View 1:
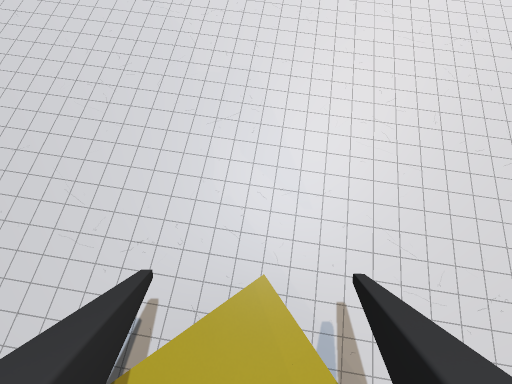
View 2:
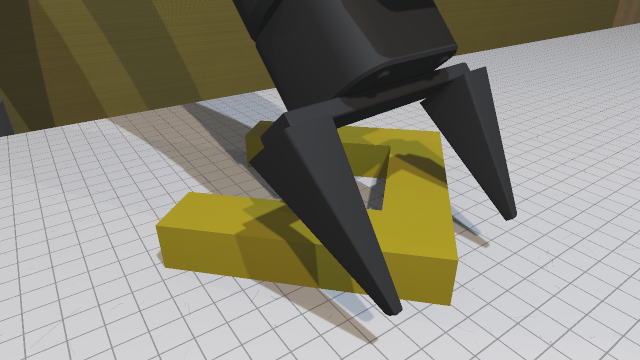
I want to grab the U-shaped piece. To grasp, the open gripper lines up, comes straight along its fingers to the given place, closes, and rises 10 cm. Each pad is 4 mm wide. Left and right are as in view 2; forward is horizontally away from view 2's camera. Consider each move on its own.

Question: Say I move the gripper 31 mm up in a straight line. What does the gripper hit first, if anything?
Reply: Nothing

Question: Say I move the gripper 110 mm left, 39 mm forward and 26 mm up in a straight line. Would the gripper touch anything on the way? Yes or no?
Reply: No

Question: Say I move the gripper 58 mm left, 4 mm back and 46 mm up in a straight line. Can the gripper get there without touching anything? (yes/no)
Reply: yes

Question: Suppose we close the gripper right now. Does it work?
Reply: No

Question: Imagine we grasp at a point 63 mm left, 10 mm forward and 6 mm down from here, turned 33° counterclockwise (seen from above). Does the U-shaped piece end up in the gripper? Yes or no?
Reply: Yes

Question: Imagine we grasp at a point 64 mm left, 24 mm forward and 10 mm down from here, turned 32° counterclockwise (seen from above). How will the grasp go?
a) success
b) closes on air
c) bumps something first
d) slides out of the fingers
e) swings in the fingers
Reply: a

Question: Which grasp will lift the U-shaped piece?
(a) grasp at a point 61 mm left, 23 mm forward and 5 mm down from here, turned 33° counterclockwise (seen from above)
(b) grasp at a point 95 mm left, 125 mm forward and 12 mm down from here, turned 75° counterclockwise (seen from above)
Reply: (a)

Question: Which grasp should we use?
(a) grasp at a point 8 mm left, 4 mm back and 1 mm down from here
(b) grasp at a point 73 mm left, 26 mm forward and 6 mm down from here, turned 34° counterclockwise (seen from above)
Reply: (b)
